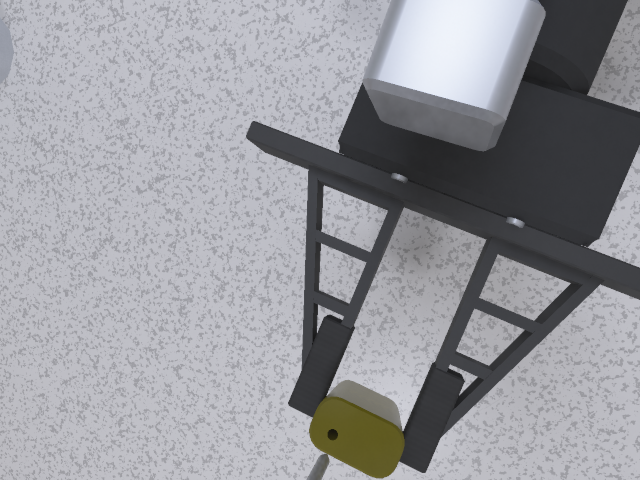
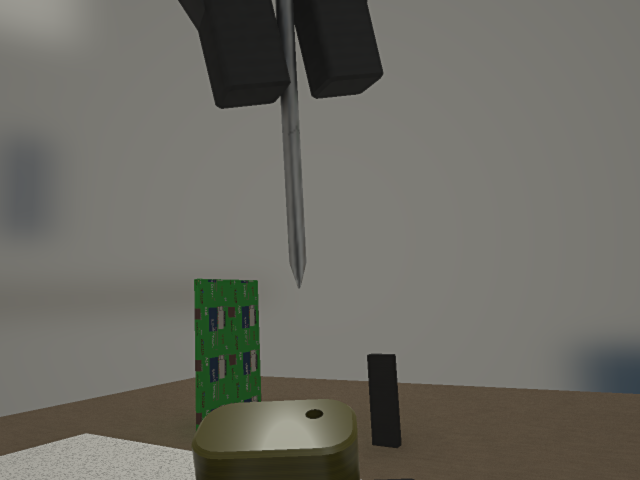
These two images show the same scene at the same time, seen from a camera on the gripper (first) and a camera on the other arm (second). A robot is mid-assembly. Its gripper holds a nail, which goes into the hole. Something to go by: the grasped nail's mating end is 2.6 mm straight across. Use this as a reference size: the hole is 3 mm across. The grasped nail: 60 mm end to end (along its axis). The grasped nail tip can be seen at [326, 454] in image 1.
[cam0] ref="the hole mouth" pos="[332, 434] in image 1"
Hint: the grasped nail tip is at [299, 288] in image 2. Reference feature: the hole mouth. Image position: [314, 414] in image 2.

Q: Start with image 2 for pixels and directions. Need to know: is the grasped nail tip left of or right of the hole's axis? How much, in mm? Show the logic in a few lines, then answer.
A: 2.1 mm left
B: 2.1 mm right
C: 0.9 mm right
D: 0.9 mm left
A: Tip at [299, 288], hole at [314, 414]
Gap along the axis ≈ 21.3 mm
Pushed straight in, it lands at [308, 414]
Its miss has a component of 5.5 px left
Scale that way ≈ 6.18 px/mm
Offset = 5.5 / 6.18 = 0.9 mm
Answer: D
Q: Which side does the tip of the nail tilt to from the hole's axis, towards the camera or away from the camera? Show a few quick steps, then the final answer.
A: Tip at [299, 288]
30 mm back along its center line: [288, 88]
If it were straight, that would be at [283, 85]
The difference has a component of 2.8 px away from the camera
At about 0.91 px/mm, that's 2.8 / 0.91 = 3.1 mm
Its back end leans asin(3.1 / 30) = 6° that way, so its tip points towards the camera
Answer: towards
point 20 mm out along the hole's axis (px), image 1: [323, 452]
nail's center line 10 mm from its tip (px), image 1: [318, 470]
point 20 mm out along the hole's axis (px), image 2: [305, 295]
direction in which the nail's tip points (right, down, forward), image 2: [0.05, 1.00, 0.08]
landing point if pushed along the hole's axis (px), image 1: [335, 435]
